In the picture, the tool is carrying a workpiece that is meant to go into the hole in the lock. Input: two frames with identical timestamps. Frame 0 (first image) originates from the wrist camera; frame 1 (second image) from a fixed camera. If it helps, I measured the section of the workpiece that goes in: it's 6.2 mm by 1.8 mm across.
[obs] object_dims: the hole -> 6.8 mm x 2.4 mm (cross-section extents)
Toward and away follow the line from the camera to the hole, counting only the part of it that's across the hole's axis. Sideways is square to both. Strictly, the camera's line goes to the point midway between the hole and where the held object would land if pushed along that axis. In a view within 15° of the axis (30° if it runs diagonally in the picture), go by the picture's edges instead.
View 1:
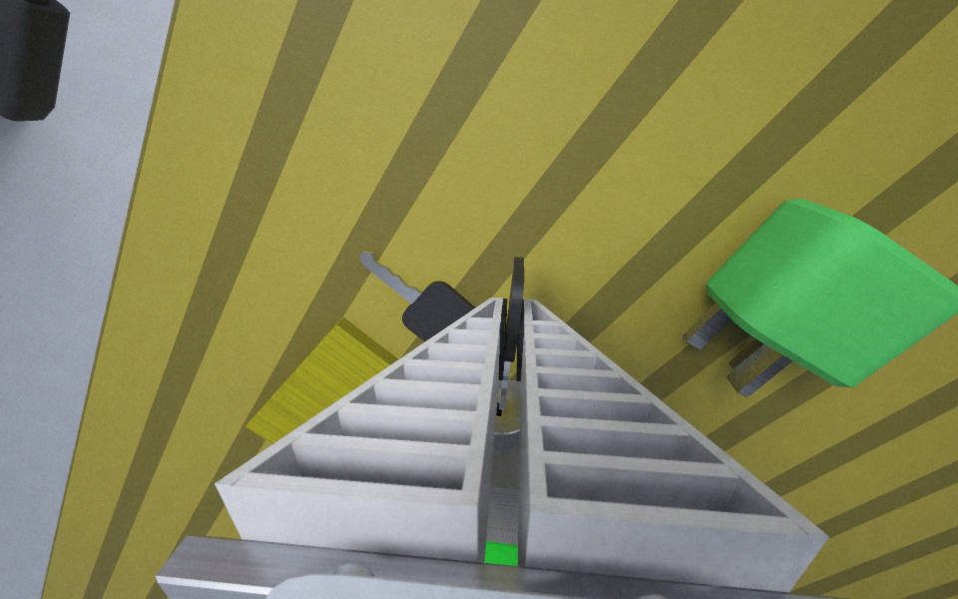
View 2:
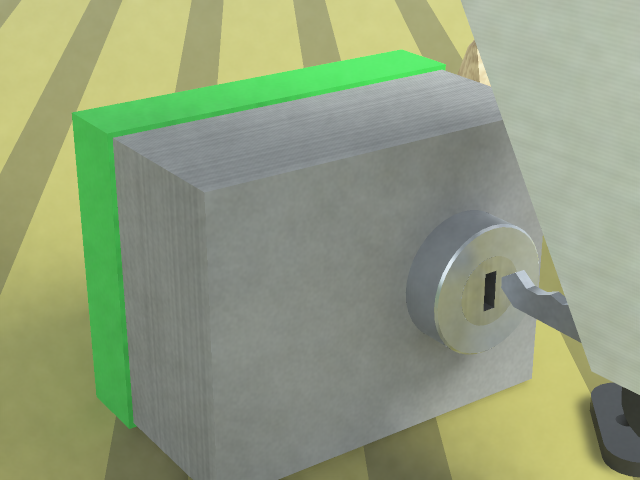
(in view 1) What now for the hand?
Shift the workpiece 1.0 mm left and 3.8 mm away from the camera. Then push it straight in.

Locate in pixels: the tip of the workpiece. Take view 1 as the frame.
(501, 407)

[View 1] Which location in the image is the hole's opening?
(498, 409)

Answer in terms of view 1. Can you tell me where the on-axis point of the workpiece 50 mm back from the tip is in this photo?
(518, 274)

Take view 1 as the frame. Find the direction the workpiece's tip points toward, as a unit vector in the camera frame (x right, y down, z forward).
[-0.07, 0.88, 0.48]

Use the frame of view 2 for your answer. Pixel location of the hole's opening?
(489, 291)

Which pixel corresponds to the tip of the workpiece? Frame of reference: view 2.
(505, 281)

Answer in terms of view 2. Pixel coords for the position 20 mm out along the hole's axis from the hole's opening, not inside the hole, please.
(579, 338)

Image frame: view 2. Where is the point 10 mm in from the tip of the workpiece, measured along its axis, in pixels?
(550, 304)

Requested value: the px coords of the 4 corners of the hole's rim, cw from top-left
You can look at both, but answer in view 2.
(485, 274), (496, 270), (494, 307), (483, 311)

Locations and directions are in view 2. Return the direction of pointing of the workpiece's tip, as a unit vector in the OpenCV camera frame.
[-0.57, -0.33, 0.75]

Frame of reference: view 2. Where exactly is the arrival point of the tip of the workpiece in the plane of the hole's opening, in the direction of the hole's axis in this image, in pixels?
(486, 271)

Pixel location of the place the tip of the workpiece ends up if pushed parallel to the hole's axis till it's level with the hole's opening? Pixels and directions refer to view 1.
(500, 417)
